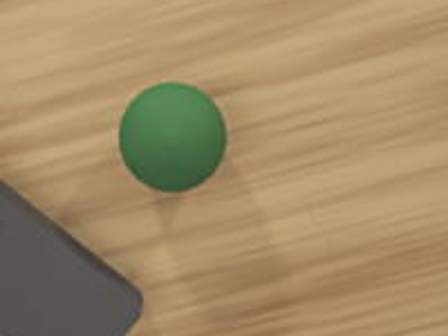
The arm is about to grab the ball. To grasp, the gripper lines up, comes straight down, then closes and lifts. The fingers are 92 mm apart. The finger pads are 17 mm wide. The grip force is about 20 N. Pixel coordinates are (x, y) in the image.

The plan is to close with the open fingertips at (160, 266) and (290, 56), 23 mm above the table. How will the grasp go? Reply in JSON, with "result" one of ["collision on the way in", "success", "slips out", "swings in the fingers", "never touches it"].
{"result": "slips out"}
